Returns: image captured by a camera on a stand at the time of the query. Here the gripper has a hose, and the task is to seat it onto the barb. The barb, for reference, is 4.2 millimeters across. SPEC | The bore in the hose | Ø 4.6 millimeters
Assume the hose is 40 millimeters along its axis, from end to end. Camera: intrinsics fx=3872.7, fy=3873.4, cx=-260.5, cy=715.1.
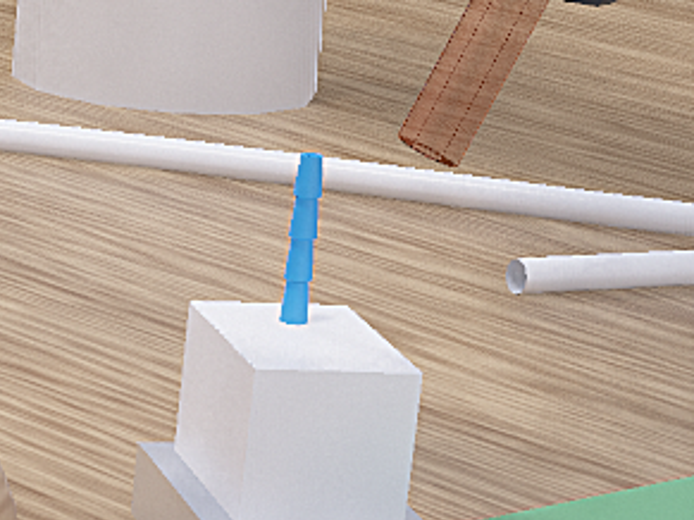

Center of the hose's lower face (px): (427, 151)
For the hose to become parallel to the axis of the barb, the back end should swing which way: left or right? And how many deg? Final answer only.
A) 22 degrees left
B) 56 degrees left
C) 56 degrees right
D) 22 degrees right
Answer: A
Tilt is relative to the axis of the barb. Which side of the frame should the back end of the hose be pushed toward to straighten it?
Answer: Left
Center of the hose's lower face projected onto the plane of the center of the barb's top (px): (425, 166)
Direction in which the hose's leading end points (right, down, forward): [-0.42, 0.84, 0.35]
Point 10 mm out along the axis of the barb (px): (319, 86)
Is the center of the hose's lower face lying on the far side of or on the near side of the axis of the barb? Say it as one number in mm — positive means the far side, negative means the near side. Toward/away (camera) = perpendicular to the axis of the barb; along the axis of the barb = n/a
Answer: -0.7
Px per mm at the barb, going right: 7.0
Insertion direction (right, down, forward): [-0.06, 0.94, 0.34]
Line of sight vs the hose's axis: 81 degrees
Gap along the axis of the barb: 2.1 mm
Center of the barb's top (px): (311, 154)
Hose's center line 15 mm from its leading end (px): (478, 58)
